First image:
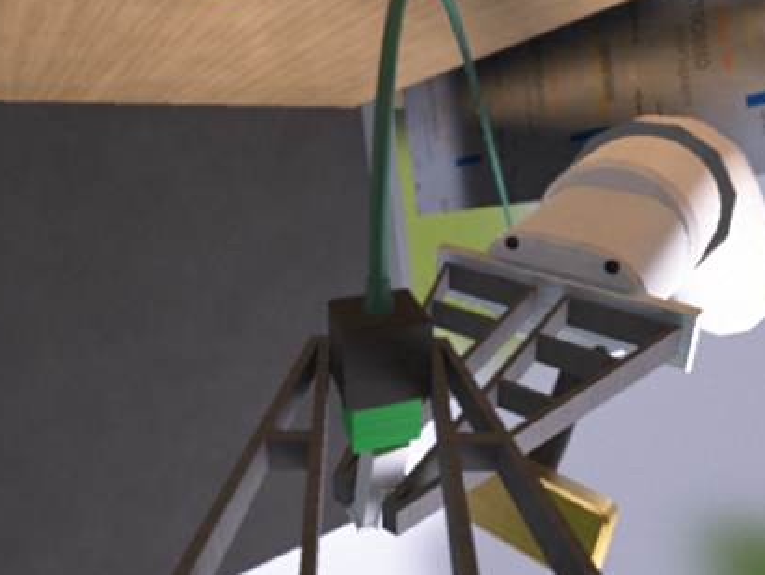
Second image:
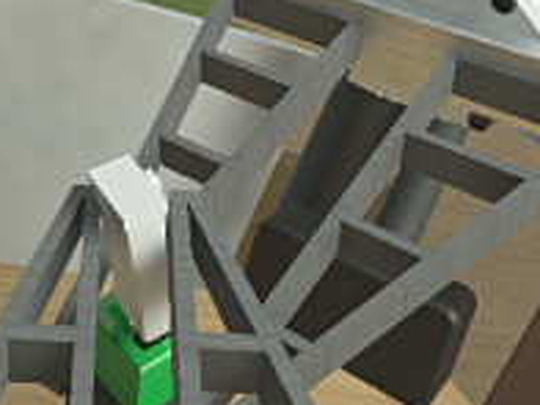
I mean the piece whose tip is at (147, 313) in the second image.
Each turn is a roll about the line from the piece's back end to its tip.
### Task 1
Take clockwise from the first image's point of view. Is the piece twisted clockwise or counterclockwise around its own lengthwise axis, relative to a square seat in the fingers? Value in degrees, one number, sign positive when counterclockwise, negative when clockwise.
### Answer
-28

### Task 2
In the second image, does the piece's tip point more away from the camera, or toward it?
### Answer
Away

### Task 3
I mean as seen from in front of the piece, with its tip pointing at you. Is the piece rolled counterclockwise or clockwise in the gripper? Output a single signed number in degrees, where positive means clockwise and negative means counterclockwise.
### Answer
28

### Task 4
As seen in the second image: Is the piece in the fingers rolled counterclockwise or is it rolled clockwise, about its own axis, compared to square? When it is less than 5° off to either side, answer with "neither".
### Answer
Counterclockwise

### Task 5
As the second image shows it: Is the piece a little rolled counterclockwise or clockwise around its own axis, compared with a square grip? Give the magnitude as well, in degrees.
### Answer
Counterclockwise, 28°
